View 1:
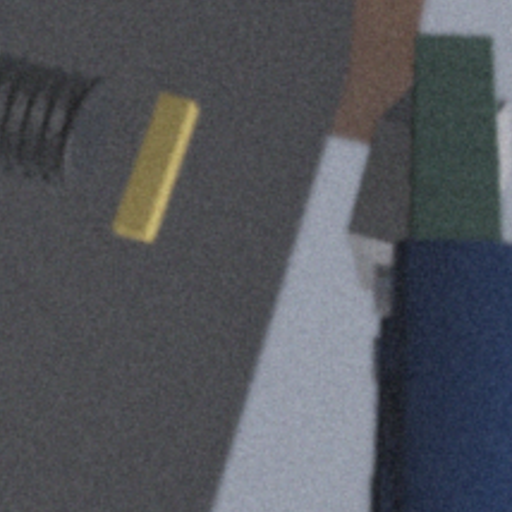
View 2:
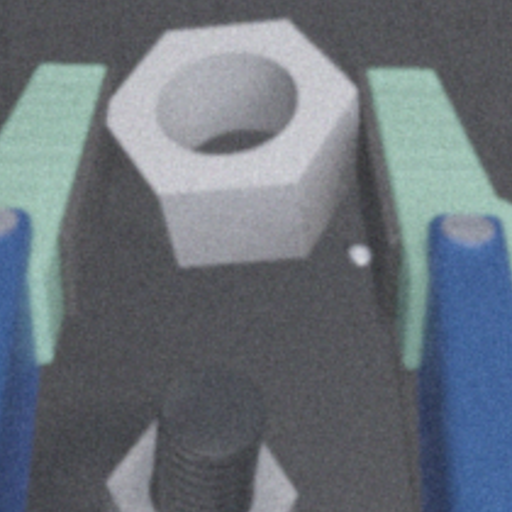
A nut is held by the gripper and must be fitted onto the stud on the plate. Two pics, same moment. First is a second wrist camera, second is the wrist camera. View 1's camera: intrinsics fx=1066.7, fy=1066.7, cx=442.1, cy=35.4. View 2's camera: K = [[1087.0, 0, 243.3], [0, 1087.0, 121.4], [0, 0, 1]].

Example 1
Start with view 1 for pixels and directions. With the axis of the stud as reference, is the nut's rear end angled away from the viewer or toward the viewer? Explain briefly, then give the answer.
If it were straight, the nut would be seen about 88° from end-on
It's seen about 73° from end-on
Its rear end leans 88 - 73 = 15° toward the viewer, so its leading end points away from the viewer
Answer: Toward

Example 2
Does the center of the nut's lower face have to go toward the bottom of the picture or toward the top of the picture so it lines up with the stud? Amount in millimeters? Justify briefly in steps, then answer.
Leading end at (388, 182), stud at (91, 134)
Gap along the axis ≈ 40.4 mm
Pushed straight on, it lands at (105, 108)
Its miss has a component of 29.2 px toward the top of the picture
Scale that way ≈ 7.42 px/mm
Offset = 29.2 / 7.42 = 3.9 mm
Answer: Down, 3.9 mm

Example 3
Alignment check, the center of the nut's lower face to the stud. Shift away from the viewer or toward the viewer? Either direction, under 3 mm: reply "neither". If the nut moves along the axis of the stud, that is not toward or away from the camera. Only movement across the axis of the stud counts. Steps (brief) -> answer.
View 1: leading end at (388, 182), stud at (91, 134)
View 2: leading end at (241, 178), stud at (212, 408)
Let g be the gap along the axis, d the offset away from view 1's camera, and s the offset downward in view 1
s ≈ -3.9 mm
In view 1 it looks 39.3 mm out along the axis: 0.96 g + 0.29 d = 39.3
In view 2 it looks -0.4 mm across the axis (right is positive): 0.81 d + 0.58 s = -0.4
Solving: g = 40.2 mm, d = 2.3 mm
Answer: neither

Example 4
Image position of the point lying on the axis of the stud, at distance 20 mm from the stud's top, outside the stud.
(234, 172)

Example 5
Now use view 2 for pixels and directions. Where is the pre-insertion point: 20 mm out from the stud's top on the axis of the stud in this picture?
(225, 316)

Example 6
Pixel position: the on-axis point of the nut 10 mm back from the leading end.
(231, 123)

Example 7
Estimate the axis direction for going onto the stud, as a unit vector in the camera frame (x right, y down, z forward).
[-0.10, 0.77, 0.63]

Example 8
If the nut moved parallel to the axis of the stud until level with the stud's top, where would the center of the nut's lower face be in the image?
(214, 382)
